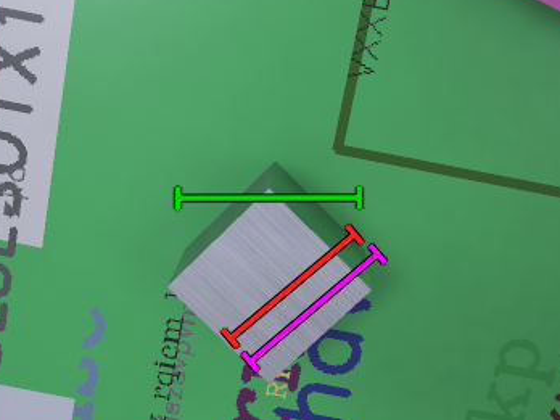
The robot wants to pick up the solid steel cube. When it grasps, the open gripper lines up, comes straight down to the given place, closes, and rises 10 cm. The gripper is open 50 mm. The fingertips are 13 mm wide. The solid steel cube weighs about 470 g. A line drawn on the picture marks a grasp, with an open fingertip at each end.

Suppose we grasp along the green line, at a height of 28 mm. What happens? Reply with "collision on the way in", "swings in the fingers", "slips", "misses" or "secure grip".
slips
